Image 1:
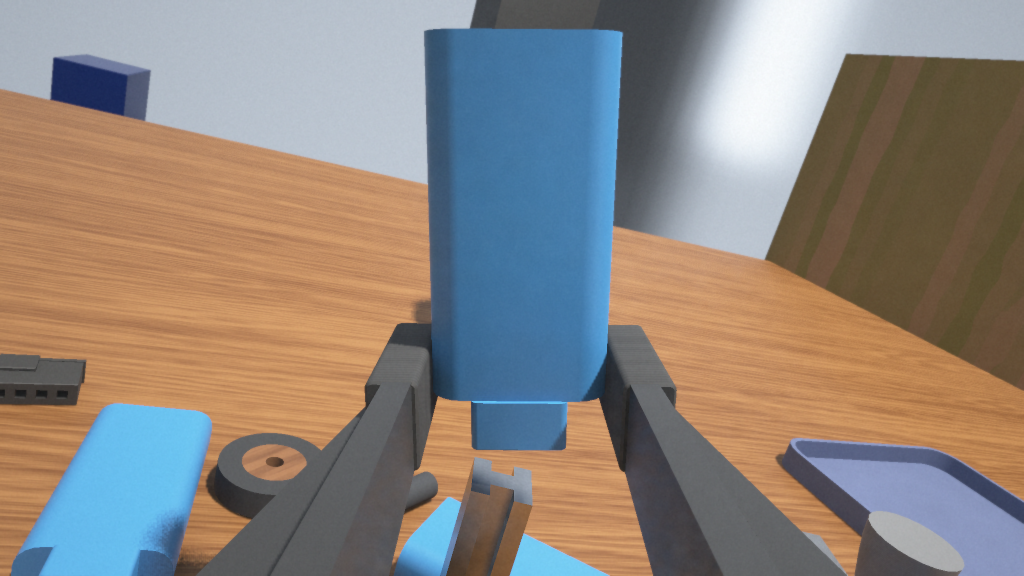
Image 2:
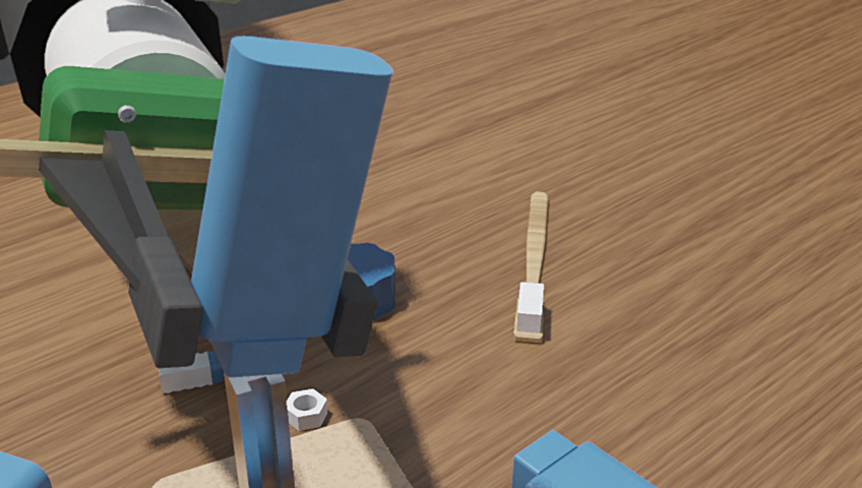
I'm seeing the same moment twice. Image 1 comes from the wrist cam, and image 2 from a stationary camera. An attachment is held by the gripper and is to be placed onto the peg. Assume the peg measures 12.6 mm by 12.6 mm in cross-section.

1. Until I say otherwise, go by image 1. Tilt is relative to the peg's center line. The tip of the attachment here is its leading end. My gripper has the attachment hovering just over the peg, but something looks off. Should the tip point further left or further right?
Further left.
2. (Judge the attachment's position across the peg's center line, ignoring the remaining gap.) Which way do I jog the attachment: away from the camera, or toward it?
toward
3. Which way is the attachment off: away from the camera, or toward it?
away
